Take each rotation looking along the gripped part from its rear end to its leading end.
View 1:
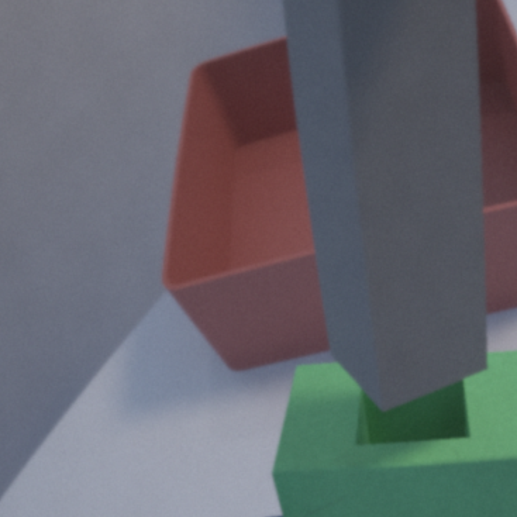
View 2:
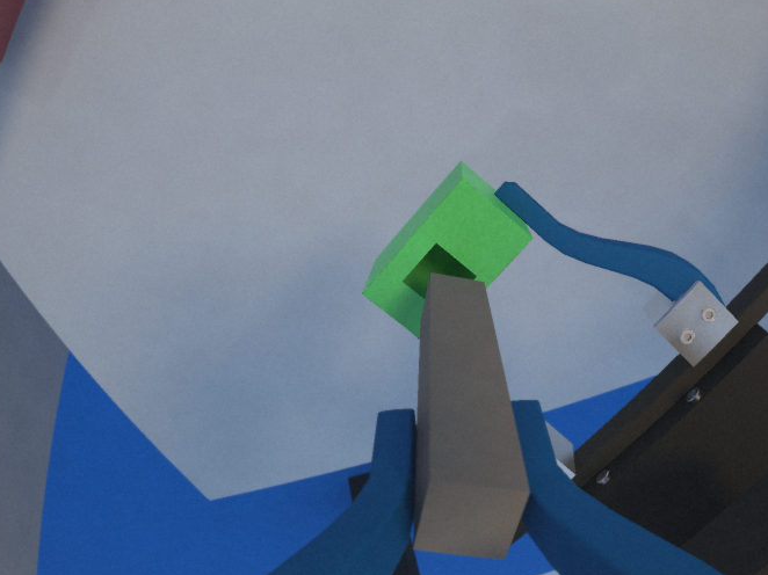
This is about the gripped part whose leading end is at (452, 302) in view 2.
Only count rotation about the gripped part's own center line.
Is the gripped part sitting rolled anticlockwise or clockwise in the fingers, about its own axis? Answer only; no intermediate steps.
clockwise

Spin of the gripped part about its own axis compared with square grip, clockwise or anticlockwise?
clockwise

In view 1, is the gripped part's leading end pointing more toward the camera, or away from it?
away
